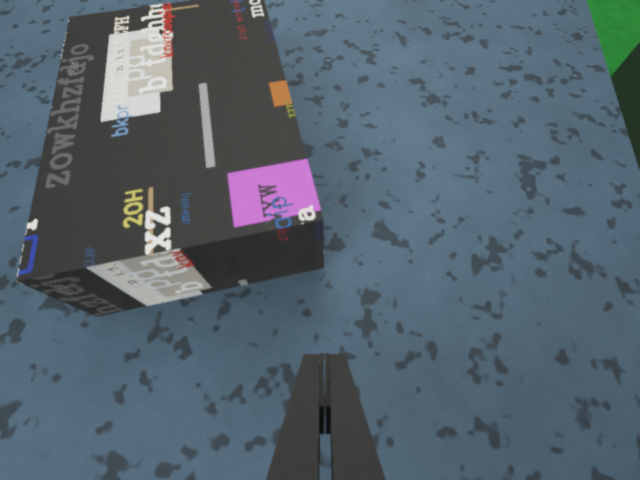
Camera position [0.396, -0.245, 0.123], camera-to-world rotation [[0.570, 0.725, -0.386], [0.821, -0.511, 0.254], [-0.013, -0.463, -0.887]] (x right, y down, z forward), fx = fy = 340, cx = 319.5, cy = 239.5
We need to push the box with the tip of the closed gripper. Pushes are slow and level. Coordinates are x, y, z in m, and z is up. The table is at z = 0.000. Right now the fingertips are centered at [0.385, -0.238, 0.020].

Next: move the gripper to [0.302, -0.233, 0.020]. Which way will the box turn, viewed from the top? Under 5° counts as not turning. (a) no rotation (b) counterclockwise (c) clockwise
a
